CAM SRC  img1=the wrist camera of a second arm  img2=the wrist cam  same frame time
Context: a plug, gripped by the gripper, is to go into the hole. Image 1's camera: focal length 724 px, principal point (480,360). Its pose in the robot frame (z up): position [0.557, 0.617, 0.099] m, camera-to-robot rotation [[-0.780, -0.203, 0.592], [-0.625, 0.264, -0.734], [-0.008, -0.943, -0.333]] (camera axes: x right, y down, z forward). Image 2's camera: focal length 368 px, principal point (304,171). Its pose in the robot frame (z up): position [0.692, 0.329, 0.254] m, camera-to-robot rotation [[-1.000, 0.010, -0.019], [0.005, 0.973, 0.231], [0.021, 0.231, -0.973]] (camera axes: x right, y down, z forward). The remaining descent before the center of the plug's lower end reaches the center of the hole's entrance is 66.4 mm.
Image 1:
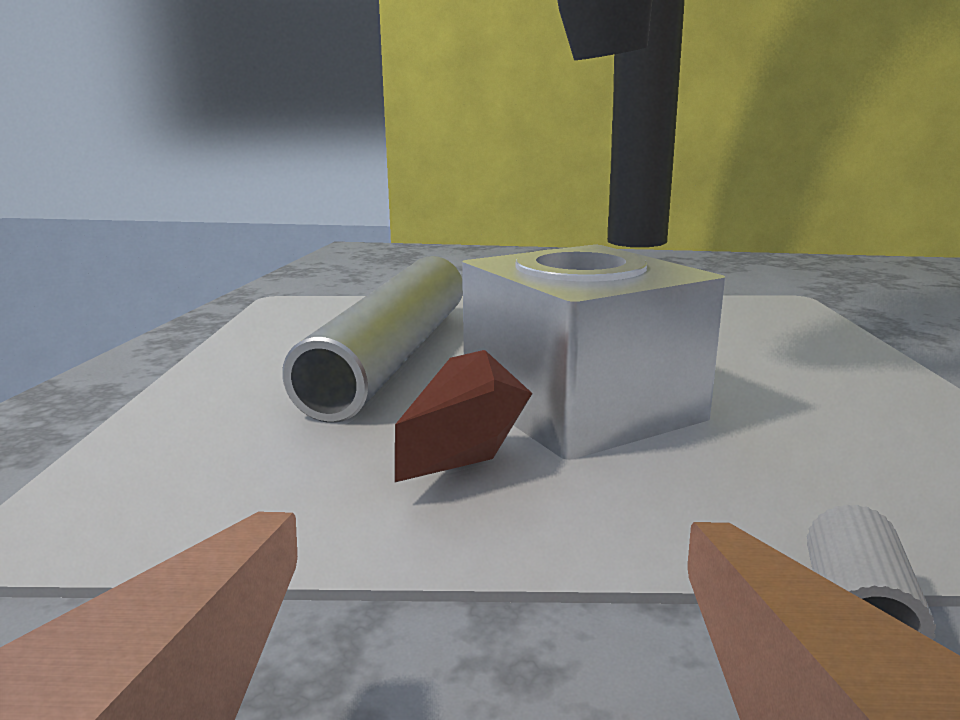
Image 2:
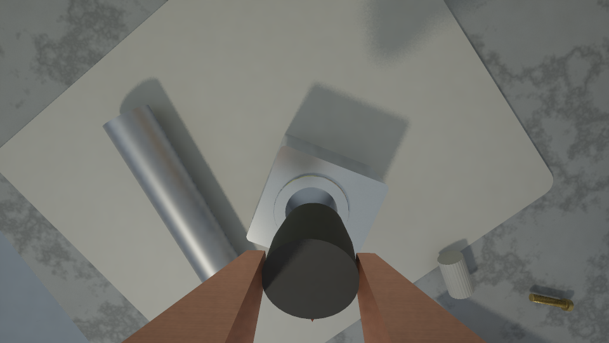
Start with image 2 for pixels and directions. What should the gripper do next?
Tilt the plug's tail end 6° right and 9° to the near side, pivoting on its leading end. Move the plug 17 mm to the far side. Then push it straight in.
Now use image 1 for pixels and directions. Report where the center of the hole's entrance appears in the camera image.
(580,260)
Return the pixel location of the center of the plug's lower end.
(610,53)
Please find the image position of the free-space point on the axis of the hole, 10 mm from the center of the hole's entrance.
(581,231)
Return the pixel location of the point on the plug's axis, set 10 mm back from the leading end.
(607,20)
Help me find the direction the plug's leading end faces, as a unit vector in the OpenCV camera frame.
[0.17, 0.90, 0.39]
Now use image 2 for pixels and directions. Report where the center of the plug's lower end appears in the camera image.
(313,229)
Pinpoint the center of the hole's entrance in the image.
(311,212)
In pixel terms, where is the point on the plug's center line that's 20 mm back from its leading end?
(311,259)
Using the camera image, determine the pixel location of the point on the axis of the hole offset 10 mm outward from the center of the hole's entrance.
(312,218)
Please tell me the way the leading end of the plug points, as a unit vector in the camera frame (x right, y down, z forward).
[0.06, -0.38, 0.92]
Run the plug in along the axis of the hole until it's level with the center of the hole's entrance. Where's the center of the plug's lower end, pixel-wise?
(308,185)
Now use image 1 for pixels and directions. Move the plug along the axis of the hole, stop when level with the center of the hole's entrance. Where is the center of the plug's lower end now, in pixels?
(600,252)
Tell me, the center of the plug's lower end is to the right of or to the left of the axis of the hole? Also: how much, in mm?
7 mm right
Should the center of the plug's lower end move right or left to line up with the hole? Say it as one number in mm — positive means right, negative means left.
-7
